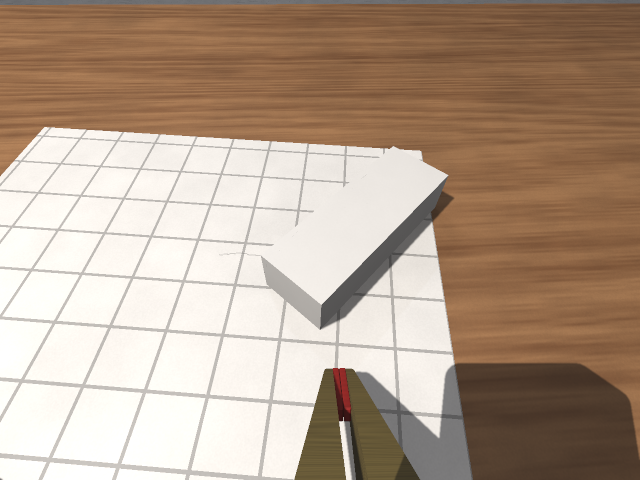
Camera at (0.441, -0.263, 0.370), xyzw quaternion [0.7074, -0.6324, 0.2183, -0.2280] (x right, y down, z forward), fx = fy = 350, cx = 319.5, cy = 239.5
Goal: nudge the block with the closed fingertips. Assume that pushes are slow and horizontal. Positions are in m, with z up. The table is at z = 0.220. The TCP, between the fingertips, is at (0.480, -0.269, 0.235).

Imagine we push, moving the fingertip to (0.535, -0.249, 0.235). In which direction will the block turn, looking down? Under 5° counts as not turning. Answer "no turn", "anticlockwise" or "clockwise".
clockwise

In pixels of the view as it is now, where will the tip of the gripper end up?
(304, 249)

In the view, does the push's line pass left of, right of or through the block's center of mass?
Left of it
